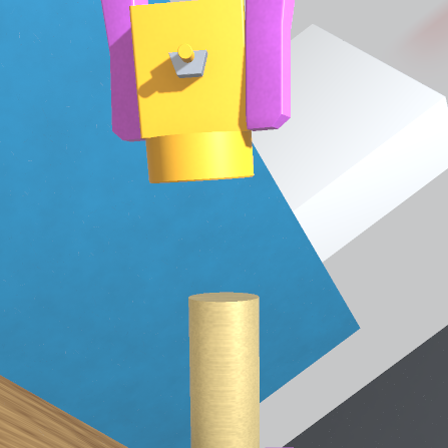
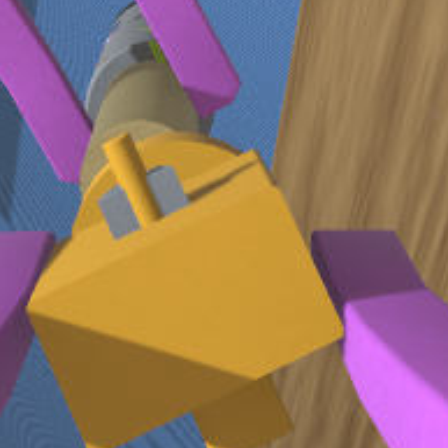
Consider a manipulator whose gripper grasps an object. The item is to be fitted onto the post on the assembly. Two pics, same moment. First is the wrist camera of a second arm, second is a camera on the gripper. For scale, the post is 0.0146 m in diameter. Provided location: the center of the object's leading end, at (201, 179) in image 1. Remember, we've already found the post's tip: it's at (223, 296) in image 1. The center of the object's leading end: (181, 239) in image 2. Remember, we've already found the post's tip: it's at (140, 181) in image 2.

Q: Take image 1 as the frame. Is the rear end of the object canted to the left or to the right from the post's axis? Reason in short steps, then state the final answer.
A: Leading end at (201, 179)
30 mm back along its center line: (190, 26)
If it were straight, that would be at (199, 30)
The difference has a component of 8.5 px to the left
At about 5.01 px/mm, that's 8.5 / 5.01 = 1.7 mm
Its rear end leans asin(1.7 / 30) = 3° that way, so its leading end points to the right
Answer: Left

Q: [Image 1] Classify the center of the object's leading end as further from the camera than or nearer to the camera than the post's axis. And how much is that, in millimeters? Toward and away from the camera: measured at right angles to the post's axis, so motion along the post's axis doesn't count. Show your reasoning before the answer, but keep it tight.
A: Image 1: leading end at (201, 179), post at (223, 296)
Image 2: leading end at (181, 239), post at (140, 181)
Let g be the gap along the axis, d the offset away from image 1's camera, and s the offset to the right in image 1
s ≈ -4.2 mm
In image 1 it looks 24.3 mm out along the axis: 0.99 g + 0.14 d = 24.3
In image 2 it looks 5.2 mm out along the axis: 0.24 g + 0.78 d + 0.58 s = 5.2
Solving: g = 24.2 mm, d = 2.3 mm
Answer: 2.3 mm further
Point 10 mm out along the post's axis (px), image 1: (223, 248)
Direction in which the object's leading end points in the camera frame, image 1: [0.06, 0.98, 0.18]
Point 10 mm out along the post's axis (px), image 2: (137, 203)
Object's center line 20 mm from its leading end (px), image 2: (183, 282)
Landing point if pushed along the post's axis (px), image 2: (181, 182)
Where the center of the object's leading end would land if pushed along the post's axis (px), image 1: (203, 295)

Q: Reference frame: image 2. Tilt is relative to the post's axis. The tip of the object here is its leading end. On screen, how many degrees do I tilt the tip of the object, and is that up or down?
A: 6°, up
